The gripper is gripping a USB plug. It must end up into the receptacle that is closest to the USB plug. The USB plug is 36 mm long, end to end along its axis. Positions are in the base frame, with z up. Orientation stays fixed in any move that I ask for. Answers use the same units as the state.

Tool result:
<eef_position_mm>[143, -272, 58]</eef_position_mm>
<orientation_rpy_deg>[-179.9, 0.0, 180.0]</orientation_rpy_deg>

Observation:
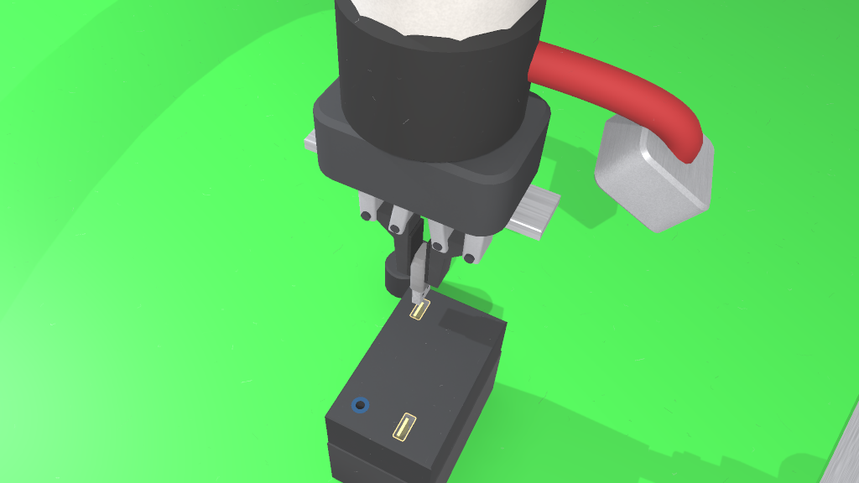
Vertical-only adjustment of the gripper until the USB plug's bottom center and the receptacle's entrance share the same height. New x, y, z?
[143, -272, 46]
